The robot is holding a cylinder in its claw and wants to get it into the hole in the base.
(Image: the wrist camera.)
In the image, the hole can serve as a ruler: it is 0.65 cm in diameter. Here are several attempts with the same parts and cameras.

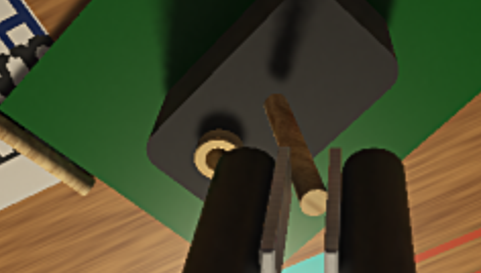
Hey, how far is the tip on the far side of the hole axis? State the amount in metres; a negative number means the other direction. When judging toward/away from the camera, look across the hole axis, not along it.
-0.0178

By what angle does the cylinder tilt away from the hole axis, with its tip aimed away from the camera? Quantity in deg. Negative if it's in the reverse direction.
+3.1

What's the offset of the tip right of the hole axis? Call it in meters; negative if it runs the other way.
+0.0115

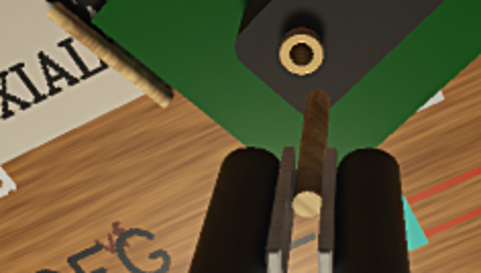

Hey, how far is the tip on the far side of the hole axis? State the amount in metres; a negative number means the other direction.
+0.0008

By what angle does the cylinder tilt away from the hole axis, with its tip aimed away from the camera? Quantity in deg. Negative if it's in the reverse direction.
-2.1

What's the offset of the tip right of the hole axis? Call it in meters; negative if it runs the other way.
+0.0042

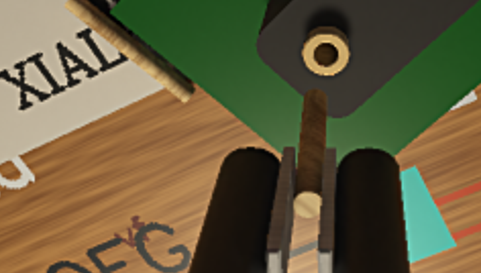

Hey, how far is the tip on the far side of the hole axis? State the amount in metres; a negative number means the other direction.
+0.0039

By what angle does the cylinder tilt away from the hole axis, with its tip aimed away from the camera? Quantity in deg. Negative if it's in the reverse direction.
-0.2

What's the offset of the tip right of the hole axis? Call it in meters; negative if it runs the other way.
-0.0017

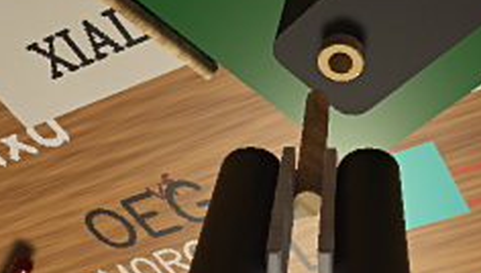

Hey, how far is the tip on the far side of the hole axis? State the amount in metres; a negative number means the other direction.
-0.0020

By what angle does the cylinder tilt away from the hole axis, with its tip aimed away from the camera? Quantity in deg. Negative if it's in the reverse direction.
+11.4

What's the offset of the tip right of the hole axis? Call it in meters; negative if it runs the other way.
-0.0041

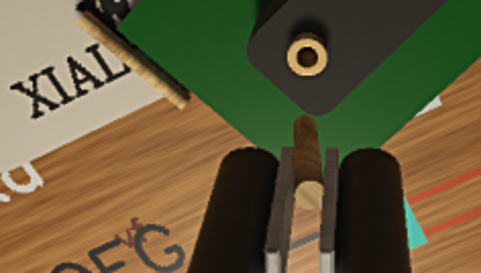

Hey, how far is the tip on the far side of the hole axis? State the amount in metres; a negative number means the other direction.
+0.0018

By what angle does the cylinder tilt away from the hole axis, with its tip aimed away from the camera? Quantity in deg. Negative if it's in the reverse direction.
+7.3

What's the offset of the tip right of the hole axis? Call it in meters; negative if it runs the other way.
+0.0008

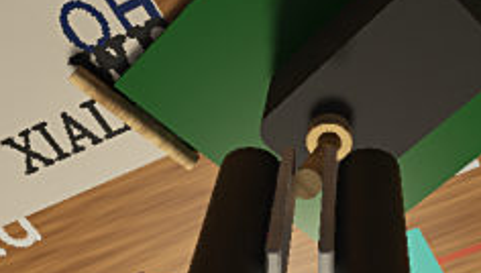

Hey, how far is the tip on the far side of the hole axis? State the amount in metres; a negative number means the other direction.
-0.0033

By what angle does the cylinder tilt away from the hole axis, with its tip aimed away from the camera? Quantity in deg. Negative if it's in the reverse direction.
+25.2

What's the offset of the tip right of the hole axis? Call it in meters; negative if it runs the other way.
-0.0010

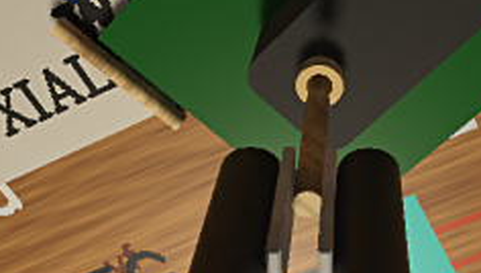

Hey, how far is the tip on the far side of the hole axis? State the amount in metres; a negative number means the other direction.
0.0000

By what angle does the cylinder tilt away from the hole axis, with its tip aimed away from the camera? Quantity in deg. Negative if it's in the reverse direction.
0.0

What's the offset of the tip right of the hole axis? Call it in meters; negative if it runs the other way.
0.0000
